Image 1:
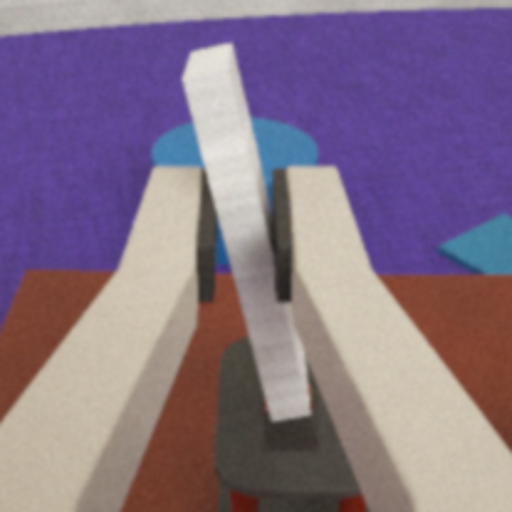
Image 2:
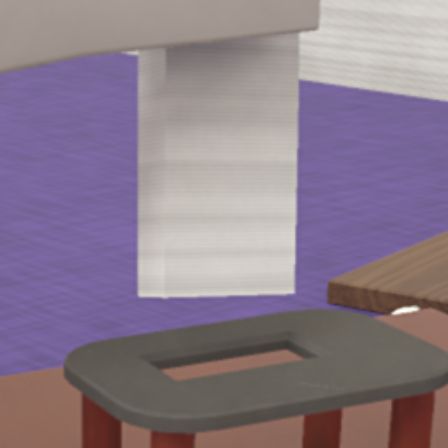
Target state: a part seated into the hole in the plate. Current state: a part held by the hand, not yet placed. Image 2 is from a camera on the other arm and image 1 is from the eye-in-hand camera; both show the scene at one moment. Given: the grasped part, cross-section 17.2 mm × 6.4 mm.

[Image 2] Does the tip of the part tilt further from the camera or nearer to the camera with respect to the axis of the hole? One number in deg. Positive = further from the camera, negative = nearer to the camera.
-14.3
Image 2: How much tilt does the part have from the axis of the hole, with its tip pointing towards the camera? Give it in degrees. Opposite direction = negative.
14.3
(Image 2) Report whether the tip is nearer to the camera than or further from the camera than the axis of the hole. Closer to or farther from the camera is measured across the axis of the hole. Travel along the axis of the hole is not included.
nearer
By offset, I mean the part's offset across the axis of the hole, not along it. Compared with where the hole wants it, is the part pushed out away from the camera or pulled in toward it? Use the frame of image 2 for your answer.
Pulled in
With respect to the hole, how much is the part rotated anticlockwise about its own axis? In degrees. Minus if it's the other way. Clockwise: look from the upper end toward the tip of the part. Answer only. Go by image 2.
1.4
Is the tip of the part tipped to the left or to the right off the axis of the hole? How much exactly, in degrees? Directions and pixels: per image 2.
1.1° right
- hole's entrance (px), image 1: (289, 410)
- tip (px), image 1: (289, 388)
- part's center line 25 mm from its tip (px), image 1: (258, 263)
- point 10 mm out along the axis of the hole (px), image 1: (291, 368)
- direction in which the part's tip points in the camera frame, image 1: [0.22, 0.90, 0.38]
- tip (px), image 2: (216, 295)
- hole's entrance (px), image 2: (235, 354)
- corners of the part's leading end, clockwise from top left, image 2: (138, 296), (264, 292), (294, 293), (164, 297)
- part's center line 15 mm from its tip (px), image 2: (217, 161)
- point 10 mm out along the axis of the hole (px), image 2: (238, 272)
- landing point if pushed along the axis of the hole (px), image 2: (214, 357)
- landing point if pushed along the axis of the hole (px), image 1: (288, 420)
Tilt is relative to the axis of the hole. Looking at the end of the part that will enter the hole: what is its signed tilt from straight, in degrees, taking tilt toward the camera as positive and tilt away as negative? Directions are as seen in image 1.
5.5°
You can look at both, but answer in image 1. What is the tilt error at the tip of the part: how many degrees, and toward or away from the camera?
5.5° toward the camera
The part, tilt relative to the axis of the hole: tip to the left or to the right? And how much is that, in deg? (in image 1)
13.2° right
